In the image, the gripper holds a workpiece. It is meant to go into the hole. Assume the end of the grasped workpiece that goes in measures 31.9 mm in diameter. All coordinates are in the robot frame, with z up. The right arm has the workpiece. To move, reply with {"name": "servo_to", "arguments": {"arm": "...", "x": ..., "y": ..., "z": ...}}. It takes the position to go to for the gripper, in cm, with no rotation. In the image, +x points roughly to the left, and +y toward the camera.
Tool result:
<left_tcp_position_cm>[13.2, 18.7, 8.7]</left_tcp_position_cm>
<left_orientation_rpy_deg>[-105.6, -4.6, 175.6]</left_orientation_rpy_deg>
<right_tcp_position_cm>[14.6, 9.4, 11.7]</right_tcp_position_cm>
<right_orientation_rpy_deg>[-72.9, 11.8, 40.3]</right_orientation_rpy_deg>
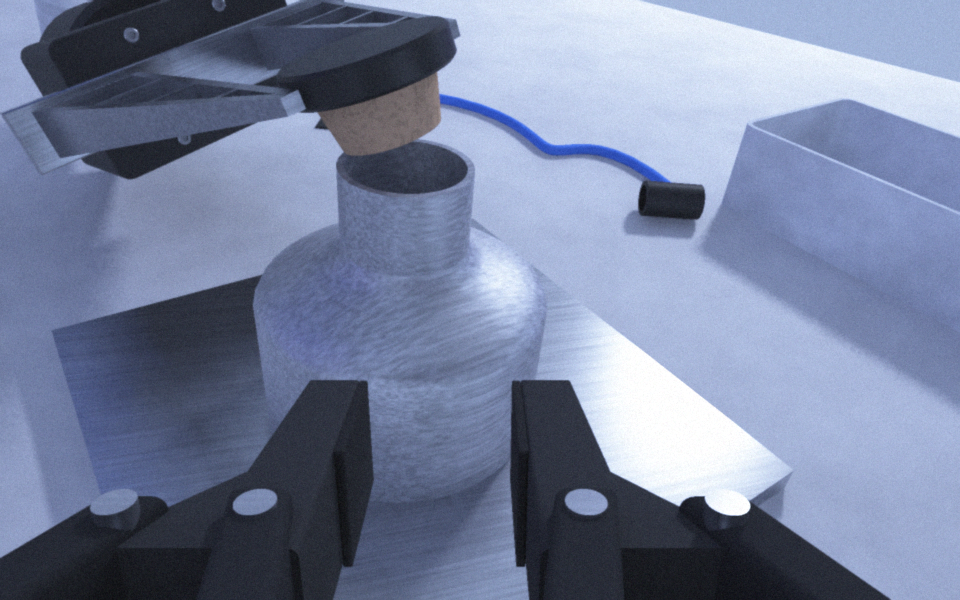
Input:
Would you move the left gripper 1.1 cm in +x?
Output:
{"name": "servo_to", "arguments": {"arm": "left", "x": 14.3, "y": 18.7, "z": 8.7}}
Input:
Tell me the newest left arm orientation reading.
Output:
[-105.6, -4.6, 175.6]
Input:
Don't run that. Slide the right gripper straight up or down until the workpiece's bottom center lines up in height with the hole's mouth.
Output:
{"name": "servo_to", "arguments": {"arm": "right", "x": 14.6, "y": 9.4, "z": 11.0}}
